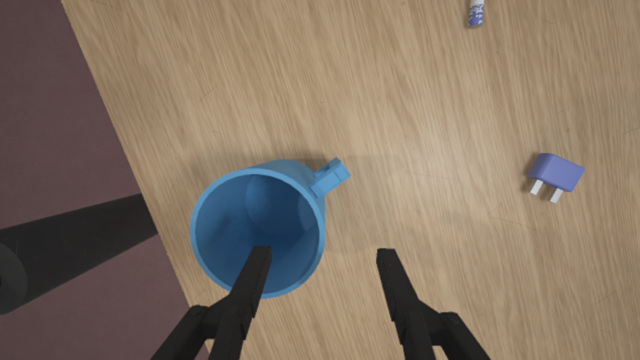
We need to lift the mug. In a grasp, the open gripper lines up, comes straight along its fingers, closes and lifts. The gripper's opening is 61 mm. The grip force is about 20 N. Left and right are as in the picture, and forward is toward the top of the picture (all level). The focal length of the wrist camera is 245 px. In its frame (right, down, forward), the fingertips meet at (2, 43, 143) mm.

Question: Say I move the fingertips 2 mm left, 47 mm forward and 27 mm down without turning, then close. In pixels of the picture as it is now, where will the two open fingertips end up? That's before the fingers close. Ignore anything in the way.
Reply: (275, 168) and (367, 169)

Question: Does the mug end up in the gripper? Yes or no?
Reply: No

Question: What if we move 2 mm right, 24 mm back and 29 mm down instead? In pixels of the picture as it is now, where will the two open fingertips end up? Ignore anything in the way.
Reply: (284, 266) and (369, 268)

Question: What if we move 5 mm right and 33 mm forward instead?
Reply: (278, 197) and (387, 199)
